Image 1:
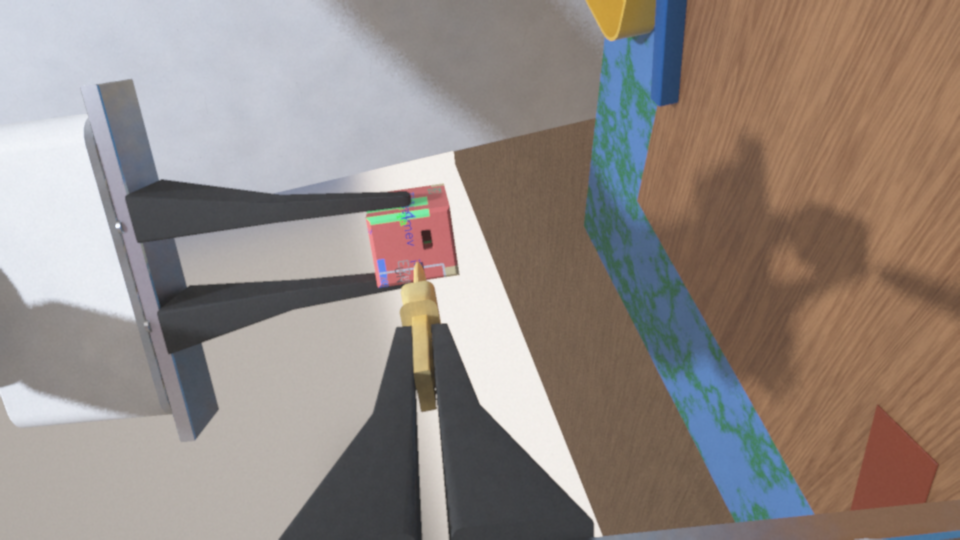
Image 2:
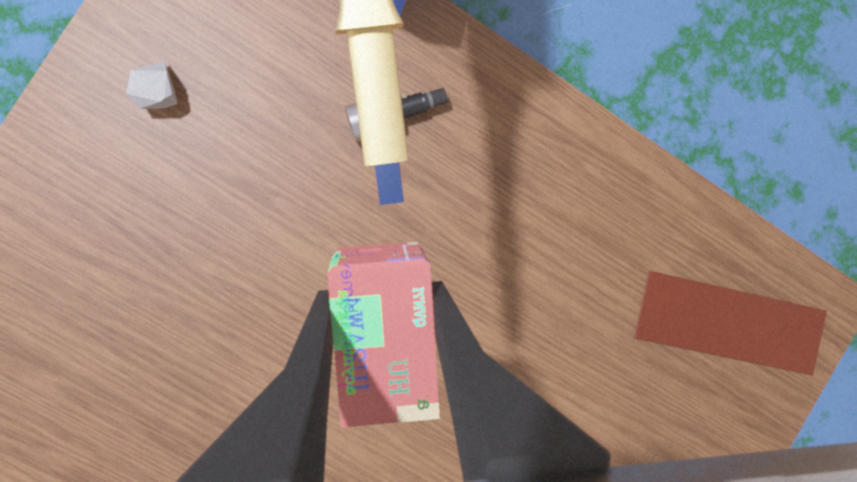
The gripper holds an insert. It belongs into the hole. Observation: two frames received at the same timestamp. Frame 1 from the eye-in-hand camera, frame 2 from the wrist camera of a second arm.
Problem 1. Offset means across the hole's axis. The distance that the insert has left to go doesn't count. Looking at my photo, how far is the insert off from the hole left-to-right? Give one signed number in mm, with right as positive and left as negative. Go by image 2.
+6.3 mm

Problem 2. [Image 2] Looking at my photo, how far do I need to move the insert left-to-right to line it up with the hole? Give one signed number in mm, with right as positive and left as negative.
-6.3 mm

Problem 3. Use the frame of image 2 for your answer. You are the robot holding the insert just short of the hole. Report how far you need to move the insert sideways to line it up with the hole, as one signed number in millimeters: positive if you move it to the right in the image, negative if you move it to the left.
-6.3 mm

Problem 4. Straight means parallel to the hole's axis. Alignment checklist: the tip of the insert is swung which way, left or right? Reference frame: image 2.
right

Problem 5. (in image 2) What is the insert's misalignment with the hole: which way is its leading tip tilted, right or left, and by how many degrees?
Right, 3 degrees

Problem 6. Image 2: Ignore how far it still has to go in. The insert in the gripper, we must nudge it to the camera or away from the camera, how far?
Away from the camera, 3.3 mm.

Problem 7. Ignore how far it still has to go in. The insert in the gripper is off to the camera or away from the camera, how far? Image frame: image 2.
To the camera, 3.3 mm.

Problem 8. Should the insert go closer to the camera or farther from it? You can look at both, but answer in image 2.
Farther
